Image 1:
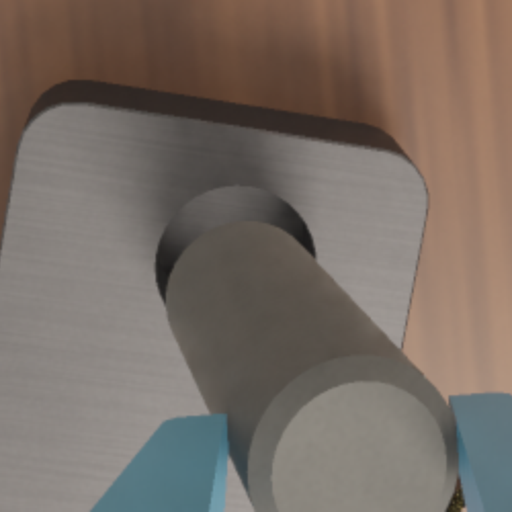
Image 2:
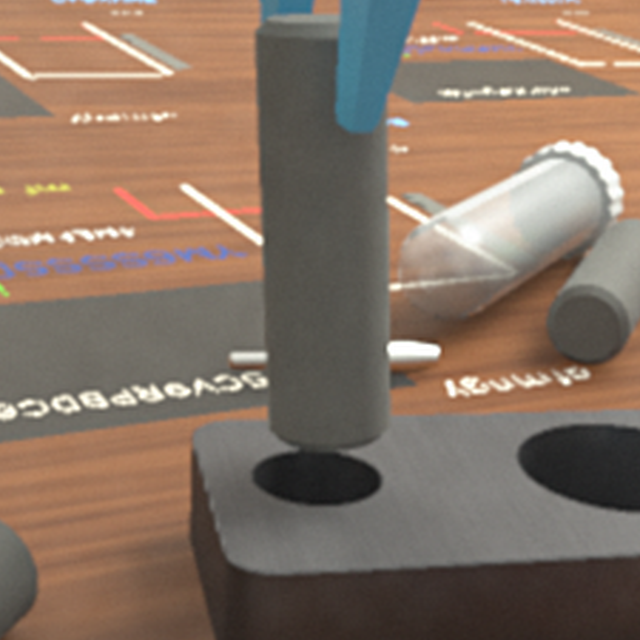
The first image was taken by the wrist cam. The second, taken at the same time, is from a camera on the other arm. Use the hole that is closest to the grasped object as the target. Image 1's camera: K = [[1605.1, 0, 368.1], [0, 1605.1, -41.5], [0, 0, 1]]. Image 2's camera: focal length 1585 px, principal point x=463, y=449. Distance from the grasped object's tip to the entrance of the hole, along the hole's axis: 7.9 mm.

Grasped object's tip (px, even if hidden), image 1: x=240, y=294
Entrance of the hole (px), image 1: x=236, y=265
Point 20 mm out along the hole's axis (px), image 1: x=245, y=306
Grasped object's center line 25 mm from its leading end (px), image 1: x=273, y=342
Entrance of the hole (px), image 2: x=317, y=477
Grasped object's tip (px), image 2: x=329, y=434
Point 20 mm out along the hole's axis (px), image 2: x=323, y=372
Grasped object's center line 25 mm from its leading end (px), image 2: x=326, y=296
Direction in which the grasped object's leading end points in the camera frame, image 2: [-0.01, 0.94, 0.34]
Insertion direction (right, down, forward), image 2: [-0.09, 0.91, 0.41]
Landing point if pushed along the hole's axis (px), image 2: x=327, y=475
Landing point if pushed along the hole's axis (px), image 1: x=237, y=278
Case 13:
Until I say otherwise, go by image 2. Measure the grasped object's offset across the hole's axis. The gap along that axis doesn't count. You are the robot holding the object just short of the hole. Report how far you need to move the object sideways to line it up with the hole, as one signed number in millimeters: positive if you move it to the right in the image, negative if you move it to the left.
-1.7 mm
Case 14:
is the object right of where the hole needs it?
yes
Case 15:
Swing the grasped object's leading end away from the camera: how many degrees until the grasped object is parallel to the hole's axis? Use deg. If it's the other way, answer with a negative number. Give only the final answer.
+4.5
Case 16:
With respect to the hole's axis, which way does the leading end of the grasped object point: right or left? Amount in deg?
Right, 4.5°
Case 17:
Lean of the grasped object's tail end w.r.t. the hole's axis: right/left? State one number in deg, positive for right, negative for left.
-4.5
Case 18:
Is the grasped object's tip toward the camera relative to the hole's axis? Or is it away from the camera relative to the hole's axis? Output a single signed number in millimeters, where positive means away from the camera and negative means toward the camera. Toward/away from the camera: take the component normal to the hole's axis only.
+0.9
